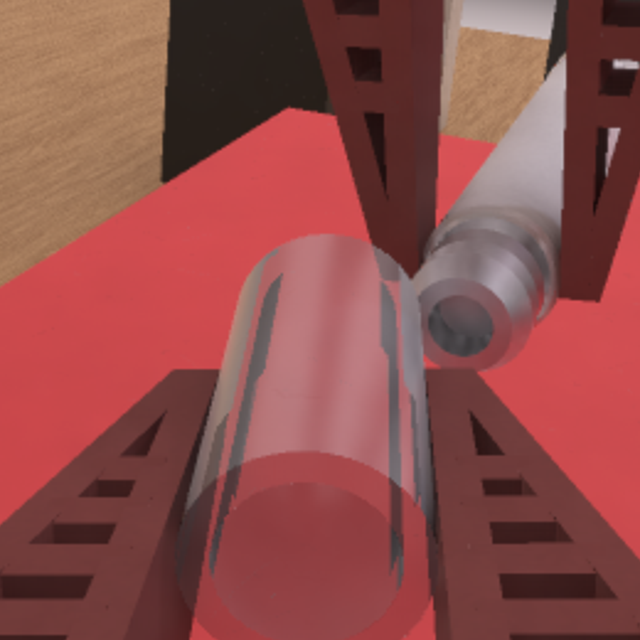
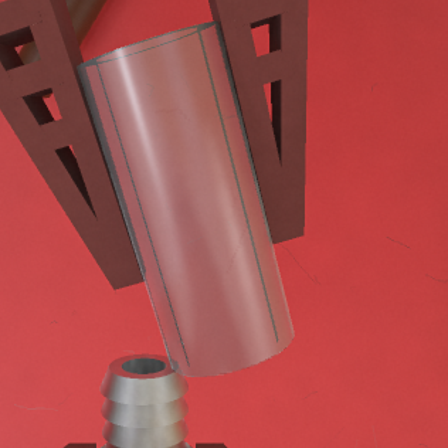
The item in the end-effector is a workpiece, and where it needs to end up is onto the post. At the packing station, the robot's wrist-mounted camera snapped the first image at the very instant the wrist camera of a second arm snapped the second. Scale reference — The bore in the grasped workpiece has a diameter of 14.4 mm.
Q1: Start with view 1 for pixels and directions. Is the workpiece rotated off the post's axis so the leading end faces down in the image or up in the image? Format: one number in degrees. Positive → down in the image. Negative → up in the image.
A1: 0
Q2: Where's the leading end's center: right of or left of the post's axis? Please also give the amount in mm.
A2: left, 13.7 mm
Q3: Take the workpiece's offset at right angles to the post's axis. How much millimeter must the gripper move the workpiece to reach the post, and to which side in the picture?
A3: 13.7 mm to the right
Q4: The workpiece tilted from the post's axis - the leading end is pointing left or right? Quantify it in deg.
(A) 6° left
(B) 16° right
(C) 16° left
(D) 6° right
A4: C
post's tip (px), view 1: (460, 326)
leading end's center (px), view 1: (328, 319)
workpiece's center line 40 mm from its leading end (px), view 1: (309, 533)
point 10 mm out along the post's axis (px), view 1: (437, 366)
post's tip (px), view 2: (143, 365)
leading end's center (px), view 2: (232, 349)
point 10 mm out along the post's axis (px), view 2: (142, 303)
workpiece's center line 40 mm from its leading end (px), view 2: (156, 78)
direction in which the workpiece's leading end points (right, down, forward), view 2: [0.28, 0.89, 0.36]
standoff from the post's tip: 2.8 mm
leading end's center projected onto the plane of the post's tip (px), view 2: (231, 366)
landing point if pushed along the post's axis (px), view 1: (336, 309)
